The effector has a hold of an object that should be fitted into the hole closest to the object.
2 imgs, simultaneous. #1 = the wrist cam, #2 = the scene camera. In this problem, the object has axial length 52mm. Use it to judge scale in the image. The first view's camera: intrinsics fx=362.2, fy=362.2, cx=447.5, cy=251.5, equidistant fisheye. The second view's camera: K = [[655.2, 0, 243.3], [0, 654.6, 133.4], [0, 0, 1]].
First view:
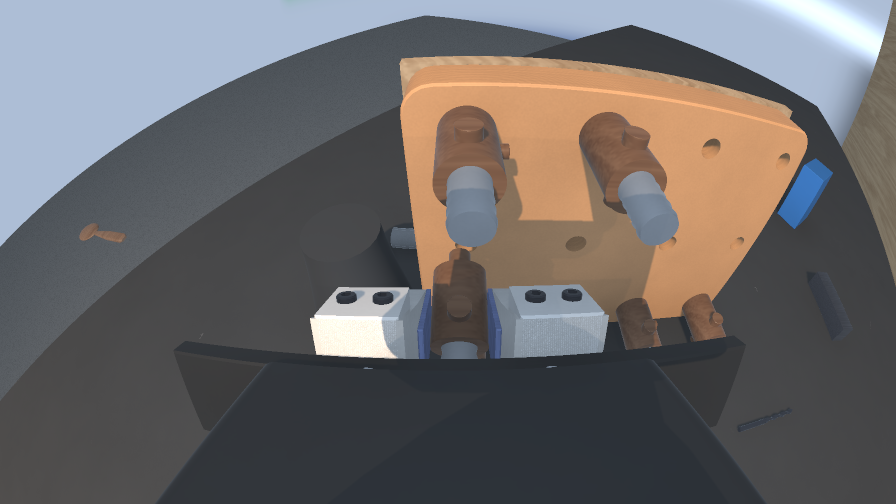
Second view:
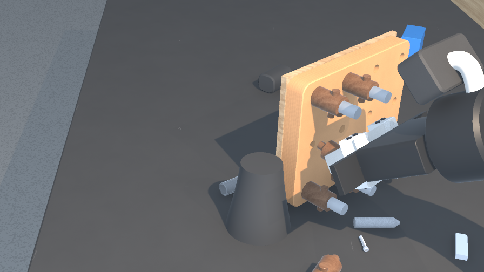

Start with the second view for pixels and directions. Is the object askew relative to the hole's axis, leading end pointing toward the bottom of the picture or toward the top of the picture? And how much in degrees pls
6 deg up

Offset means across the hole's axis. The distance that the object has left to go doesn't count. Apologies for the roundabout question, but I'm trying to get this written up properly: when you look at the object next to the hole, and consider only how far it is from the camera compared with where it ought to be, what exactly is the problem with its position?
It's too close to the camera

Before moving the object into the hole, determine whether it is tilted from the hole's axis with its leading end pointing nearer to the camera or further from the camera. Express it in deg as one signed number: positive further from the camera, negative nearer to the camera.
-3

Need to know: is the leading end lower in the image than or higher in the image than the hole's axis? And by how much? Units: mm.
3.2 mm higher

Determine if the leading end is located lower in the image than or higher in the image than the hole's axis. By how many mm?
3.2 mm higher
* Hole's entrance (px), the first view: (466, 244)
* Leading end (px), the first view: (459, 254)
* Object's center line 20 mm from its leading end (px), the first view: (459, 303)
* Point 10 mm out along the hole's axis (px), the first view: (466, 264)
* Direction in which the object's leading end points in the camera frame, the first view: [0.02, -0.81, 0.59]
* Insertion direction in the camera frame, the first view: [0.01, -0.73, 0.68]
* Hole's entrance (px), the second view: (312, 145)
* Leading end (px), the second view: (319, 144)
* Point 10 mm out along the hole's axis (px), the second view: (320, 149)
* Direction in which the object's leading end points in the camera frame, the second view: [-0.70, -0.47, 0.54]
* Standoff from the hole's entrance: 10.3 mm
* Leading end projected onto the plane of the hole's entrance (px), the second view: (310, 140)
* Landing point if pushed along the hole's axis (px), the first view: (459, 234)
